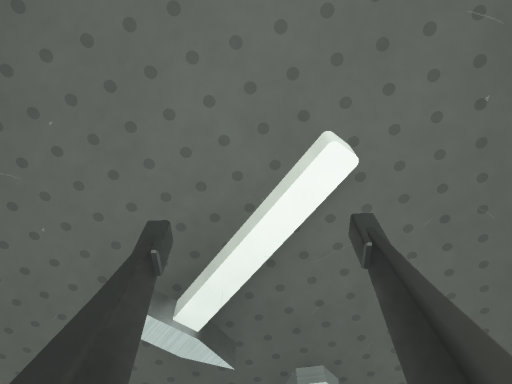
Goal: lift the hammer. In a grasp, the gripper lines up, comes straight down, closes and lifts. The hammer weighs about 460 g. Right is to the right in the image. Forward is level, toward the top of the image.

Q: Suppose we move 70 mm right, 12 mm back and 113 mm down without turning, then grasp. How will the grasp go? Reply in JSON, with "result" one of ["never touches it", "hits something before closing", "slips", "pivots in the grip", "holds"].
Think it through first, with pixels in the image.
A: Open fingertips: [327, 141] and [417, 138]
Their height above the table: 11 mm
Way in: a finger hits the hammer at [328, 152].
Answer: {"result": "hits something before closing"}

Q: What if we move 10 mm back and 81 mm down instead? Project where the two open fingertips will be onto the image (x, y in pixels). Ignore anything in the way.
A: [205, 159] and [309, 155]

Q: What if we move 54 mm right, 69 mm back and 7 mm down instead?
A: [323, 359] and [453, 355]

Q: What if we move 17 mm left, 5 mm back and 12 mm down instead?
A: [130, 225] and [288, 219]

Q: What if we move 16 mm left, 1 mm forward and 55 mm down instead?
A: [160, 158] and [283, 153]
